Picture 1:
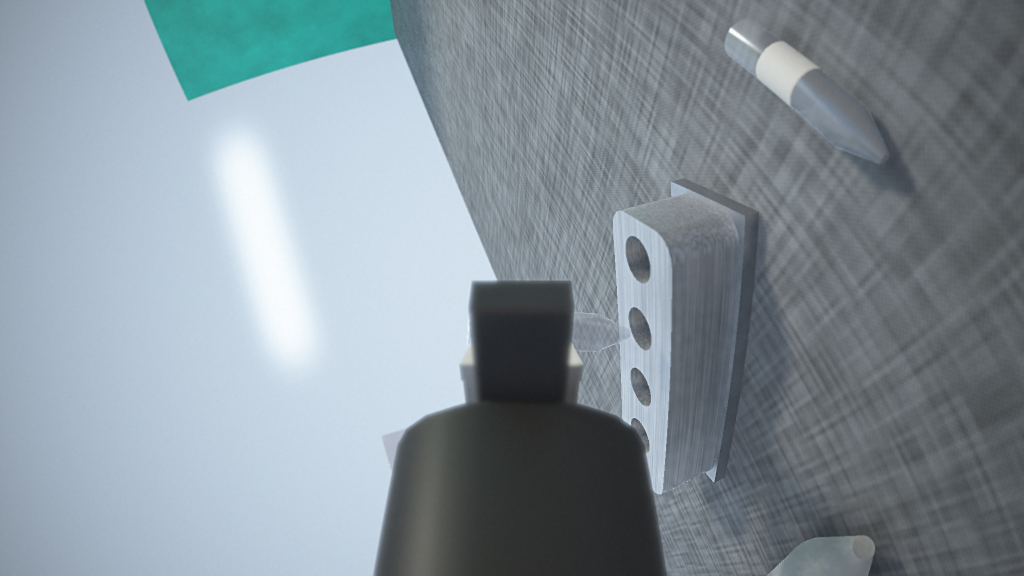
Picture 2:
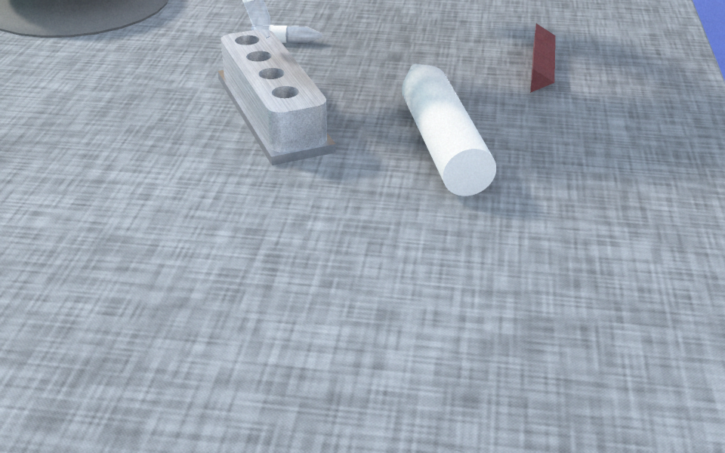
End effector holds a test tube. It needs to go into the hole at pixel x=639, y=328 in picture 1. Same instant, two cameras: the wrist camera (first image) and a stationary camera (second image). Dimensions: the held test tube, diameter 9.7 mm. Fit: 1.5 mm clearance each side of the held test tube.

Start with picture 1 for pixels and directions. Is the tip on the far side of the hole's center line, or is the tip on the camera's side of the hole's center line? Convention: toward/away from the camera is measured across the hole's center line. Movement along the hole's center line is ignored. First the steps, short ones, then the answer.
Picture 1: tip at (628, 334), hole at (639, 328)
Picture 2: tip at (267, 37), hole at (258, 56)
Let g be the gap along the axis, d the offset away from picture 1's camera, and s the offset downward in picture 1
s ≈ 0.3 mm
In picture 1 it looks 3.1 mm out along the axis: 0.91 g + 0.41 d = 3.1
In picture 2 it looks 9.2 mm out along the axis: 0.91 g - 0.33 d - 0.24 s = 9.2
Solving: g = 7.2 mm, d = -8.3 mm
Final answer: Camera's side

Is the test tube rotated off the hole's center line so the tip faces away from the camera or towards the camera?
Towards

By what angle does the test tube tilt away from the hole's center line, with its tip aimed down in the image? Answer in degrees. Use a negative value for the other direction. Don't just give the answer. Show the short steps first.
Tip at (628, 334)
30 mm back along its center line: (513, 328)
If it were straight, that would be at (519, 371)
The difference has a component of 43.4 px up in the image
At about 4.09 px/mm, that's 43.4 / 4.09 = 10.6 mm
Its rear end leans asin(10.6 / 30) = 21° that way, so its tip points down in the image
Final answer: 21
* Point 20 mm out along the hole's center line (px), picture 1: (574, 352)
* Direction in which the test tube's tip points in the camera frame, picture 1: [0.99, 0.06, 0.10]
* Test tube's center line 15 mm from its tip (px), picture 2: (256, 9)
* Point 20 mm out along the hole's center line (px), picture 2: (256, 18)
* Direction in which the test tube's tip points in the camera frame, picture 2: [0.32, 0.85, 0.42]
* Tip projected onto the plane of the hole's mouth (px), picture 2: (268, 50)
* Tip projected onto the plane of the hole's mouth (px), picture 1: (652, 325)

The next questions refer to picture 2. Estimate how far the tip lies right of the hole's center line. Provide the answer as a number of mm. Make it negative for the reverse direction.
5.1

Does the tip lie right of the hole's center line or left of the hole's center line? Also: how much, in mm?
Right, 5.1 mm
